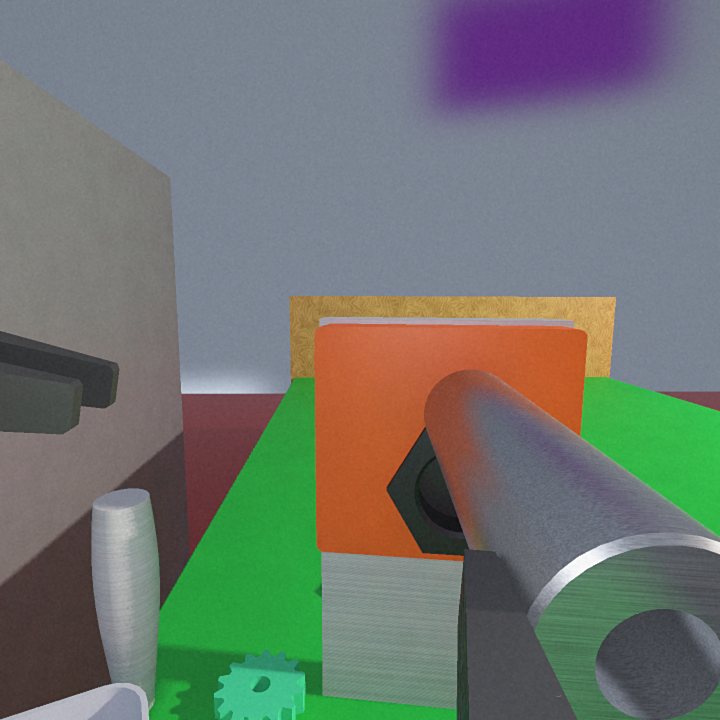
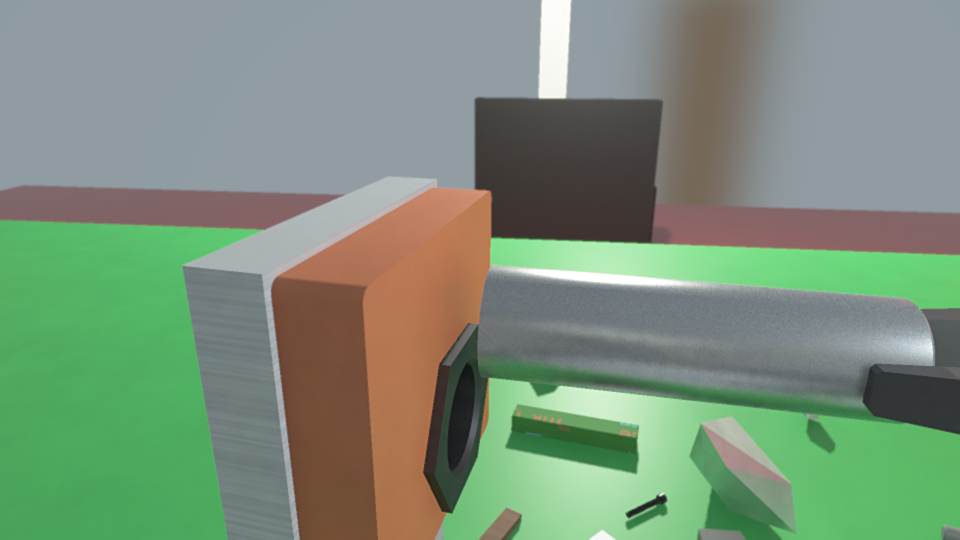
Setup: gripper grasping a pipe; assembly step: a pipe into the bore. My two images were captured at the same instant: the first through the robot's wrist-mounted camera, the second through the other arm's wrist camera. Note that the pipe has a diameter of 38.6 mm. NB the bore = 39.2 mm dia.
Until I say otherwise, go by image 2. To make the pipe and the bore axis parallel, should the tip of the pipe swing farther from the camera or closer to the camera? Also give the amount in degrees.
Farther, 4.2°

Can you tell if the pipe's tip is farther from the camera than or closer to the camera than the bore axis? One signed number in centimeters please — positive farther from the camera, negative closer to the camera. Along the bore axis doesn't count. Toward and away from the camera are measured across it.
-1.86

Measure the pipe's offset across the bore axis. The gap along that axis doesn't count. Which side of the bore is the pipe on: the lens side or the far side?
the lens side

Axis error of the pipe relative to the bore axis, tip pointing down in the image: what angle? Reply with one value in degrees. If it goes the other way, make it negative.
1.4

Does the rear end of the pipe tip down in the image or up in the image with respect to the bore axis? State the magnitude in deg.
Up, 1.4°

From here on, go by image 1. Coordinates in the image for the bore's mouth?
(462, 494)

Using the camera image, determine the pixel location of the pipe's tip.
(469, 414)

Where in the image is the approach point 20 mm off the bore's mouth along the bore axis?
(467, 515)

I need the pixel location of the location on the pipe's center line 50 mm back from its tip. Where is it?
(502, 457)

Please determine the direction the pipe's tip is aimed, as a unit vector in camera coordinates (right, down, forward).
[0.04, -0.15, 0.99]

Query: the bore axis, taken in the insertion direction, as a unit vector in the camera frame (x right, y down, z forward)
[0.11, -0.14, 0.98]

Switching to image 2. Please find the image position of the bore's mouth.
(465, 416)

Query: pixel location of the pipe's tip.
(488, 320)

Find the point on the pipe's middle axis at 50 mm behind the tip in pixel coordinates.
(637, 335)

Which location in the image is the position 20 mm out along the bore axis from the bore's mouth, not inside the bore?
(518, 424)

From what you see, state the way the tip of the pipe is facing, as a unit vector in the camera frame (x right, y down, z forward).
[-0.98, -0.08, 0.17]

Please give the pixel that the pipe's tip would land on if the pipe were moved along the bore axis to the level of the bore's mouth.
(465, 318)

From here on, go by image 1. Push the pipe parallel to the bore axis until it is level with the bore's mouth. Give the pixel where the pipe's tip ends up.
(467, 409)

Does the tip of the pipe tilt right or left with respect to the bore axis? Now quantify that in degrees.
Left, 3.8°

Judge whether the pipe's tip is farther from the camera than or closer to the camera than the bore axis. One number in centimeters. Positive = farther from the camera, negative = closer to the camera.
-3.65

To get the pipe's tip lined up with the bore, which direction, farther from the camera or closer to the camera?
Farther
